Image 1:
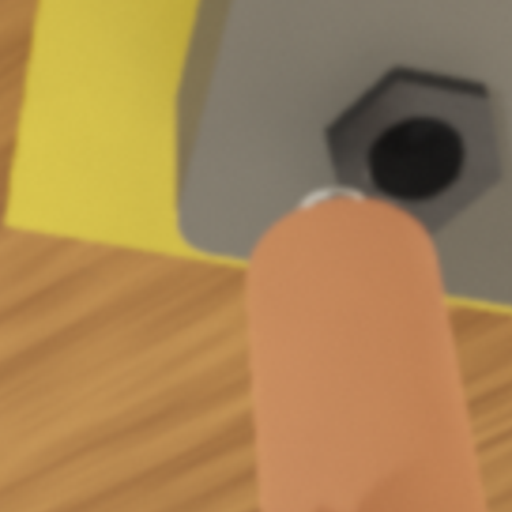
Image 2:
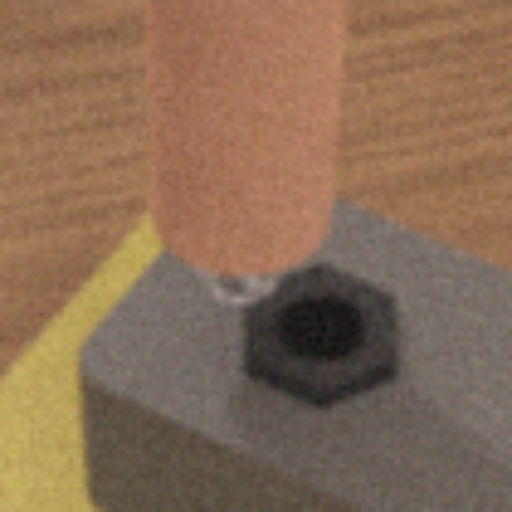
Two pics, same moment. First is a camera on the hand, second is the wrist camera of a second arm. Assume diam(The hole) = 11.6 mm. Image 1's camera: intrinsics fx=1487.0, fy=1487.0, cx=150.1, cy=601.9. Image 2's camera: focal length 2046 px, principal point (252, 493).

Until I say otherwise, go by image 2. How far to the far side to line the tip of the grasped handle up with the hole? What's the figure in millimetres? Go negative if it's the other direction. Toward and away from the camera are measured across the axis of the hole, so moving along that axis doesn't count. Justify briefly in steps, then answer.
Image 2: tip at (238, 276), hole at (321, 325)
Image 1: tip at (333, 221), hole at (415, 161)
Let g be the gap along the axis, d the offset away from image 2's camera, and s the offset to the right in image 2
s ≈ -10.7 mm
In image 2 it looks 5.3 mm out along the axis: 0.68 g + 0.74 d + 0.02 s = 5.3
In image 1 it looks 4.2 mm out along the axis: 0.56 g - 0.83 d + 0.02 s = 4.2
Solving: g = 8.0 mm, d = 0.1 mm
=> -0.1

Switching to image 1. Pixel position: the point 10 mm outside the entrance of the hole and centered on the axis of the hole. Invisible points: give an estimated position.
(425, 210)

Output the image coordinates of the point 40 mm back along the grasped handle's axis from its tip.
(364, 456)

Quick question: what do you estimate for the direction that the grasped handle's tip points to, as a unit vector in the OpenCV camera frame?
[0.00, -0.76, 0.65]

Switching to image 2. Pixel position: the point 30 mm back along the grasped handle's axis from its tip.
(243, 89)

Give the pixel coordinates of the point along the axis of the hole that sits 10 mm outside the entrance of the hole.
(325, 270)

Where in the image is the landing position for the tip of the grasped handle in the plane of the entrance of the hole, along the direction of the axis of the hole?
(236, 320)

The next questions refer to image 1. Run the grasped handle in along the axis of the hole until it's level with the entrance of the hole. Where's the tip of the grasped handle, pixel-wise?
(327, 182)
